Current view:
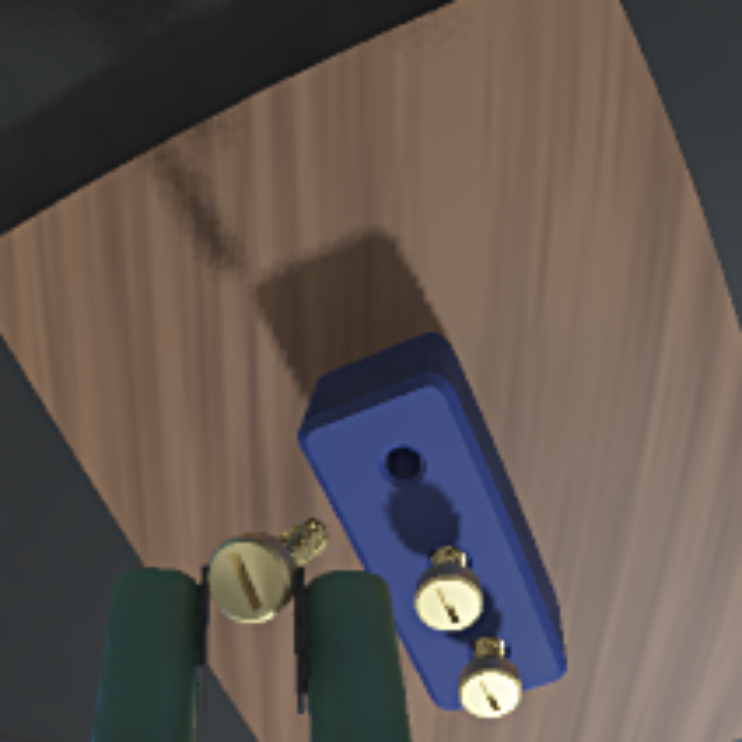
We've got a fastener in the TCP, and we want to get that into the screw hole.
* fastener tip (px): (312, 536)
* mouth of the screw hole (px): (402, 465)
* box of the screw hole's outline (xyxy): [384, 449, 421, 482]
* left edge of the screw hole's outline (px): (384, 462)
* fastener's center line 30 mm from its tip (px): (249, 579)
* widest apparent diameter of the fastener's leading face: 36 px
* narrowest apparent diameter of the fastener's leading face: 34 px
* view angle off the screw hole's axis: 27 degrees
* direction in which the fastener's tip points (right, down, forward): [0.34, -0.17, 0.93]
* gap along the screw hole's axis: 15.3 mm
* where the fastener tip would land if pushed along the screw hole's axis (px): (324, 490)
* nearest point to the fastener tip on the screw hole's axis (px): (397, 510)
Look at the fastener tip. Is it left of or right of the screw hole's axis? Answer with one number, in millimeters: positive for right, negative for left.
-12.4
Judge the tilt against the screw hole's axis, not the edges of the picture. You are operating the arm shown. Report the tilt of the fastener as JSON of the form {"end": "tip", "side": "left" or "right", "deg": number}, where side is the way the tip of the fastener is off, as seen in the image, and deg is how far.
{"end": "tip", "side": "right", "deg": 11}
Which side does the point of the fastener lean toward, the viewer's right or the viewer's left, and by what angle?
The viewer's right, 11°
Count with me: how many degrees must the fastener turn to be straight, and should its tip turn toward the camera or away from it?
18 degrees, toward the camera.
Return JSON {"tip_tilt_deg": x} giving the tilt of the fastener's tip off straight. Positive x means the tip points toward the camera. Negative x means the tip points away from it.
{"tip_tilt_deg": -18}
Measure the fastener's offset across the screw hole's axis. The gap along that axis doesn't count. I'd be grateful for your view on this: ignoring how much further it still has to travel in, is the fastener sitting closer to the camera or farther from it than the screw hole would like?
farther
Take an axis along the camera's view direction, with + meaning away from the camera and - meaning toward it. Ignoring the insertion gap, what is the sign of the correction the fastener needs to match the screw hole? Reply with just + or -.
-
